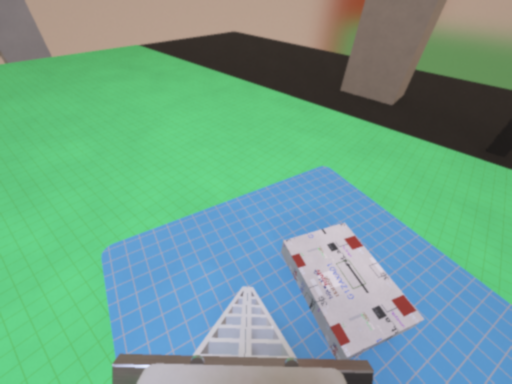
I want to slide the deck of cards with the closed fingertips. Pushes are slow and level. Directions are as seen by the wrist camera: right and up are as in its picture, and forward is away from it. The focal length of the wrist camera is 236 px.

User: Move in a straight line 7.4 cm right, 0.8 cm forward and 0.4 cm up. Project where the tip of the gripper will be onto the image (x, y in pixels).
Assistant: (350, 280)

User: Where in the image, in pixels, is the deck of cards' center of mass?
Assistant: (342, 280)

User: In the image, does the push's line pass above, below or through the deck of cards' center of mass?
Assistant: Through it

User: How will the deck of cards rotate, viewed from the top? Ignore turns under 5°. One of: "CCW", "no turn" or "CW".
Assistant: no turn

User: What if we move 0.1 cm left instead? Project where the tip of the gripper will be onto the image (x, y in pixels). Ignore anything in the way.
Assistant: (246, 289)

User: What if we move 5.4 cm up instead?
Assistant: (247, 210)
